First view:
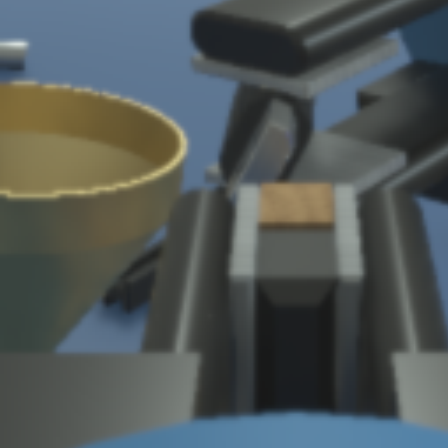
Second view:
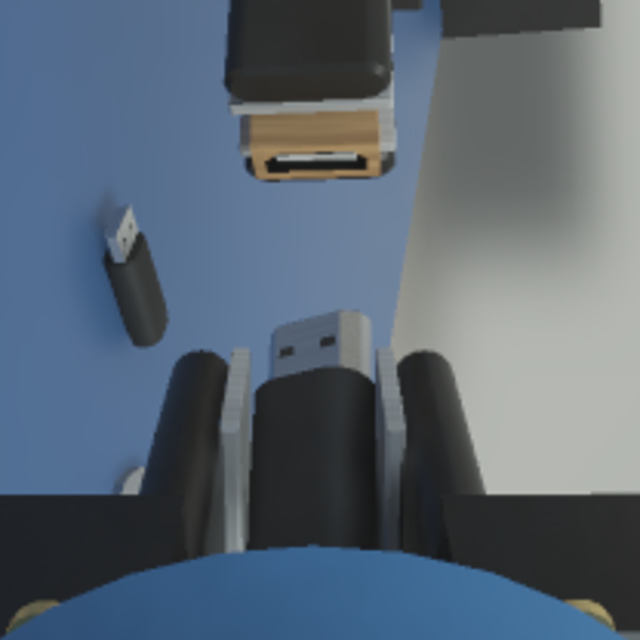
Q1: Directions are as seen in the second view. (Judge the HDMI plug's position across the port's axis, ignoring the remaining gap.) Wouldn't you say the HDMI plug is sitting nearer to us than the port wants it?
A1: No
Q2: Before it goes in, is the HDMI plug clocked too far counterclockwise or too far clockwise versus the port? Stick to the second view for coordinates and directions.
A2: counterclockwise
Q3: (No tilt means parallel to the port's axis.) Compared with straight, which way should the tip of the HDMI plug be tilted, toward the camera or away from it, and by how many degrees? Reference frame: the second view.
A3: Toward the camera, 2°
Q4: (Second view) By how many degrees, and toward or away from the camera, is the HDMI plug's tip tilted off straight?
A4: 2 degrees, away from the camera.
